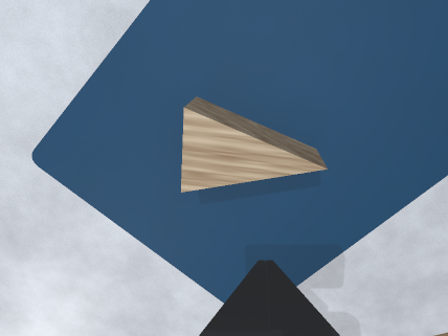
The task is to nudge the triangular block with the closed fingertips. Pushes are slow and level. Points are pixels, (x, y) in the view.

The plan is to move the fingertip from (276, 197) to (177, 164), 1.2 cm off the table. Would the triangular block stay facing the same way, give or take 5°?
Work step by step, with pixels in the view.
In the view, it goes mostly left.
The center of mass is at (233, 147).
The push's line passes below the center of mass.
Pushing left, below the center of mass, turns it clockwise.
Answer: No.
